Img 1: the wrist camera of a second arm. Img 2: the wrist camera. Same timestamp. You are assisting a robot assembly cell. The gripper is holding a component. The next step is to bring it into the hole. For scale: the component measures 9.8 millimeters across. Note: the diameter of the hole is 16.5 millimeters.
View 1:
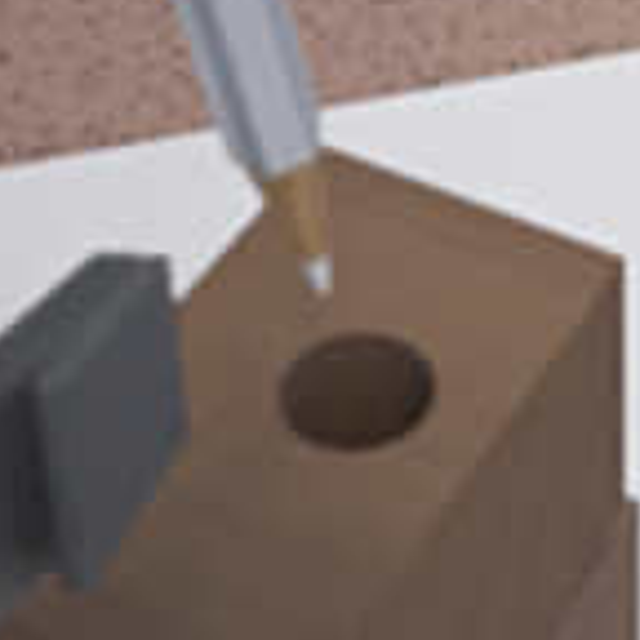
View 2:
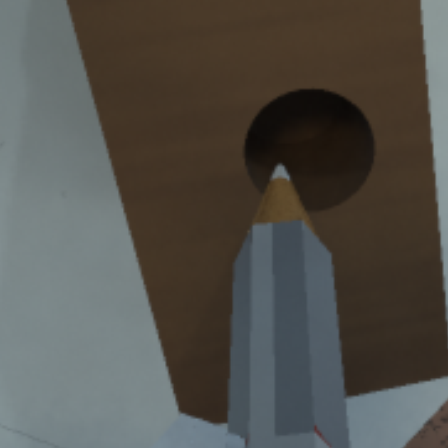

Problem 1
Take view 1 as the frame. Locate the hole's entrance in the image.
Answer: (356, 390)

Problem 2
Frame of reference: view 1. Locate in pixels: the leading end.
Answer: (324, 289)

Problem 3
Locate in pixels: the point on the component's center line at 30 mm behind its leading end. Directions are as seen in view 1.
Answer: (250, 62)

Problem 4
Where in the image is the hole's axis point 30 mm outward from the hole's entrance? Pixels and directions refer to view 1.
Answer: (326, 181)

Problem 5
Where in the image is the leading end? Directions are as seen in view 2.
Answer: (280, 168)

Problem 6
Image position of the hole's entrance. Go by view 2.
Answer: (310, 152)

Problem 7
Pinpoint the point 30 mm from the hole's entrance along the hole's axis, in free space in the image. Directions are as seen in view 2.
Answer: (352, 264)

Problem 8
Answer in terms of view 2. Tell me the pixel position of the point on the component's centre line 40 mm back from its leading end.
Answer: (286, 377)

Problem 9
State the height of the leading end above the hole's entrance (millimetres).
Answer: 10.2 mm

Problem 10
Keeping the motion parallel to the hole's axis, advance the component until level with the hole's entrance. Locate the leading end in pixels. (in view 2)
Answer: (269, 135)

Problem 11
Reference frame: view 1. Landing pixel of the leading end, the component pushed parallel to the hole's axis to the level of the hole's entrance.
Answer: (334, 356)

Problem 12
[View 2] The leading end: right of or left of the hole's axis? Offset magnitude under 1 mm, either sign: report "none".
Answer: left

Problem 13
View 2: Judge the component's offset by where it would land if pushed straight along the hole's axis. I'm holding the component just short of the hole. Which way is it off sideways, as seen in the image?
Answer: Left.

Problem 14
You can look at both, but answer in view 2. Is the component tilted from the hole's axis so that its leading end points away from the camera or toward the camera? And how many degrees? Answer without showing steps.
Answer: toward, 1°

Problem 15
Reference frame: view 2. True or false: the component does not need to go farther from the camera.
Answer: False

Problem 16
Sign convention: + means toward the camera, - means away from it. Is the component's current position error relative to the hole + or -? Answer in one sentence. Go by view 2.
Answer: The error is +.

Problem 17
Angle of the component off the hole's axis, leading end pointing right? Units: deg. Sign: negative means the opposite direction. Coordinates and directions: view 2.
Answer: 7

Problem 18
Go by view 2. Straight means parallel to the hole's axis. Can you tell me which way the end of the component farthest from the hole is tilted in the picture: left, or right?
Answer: Left
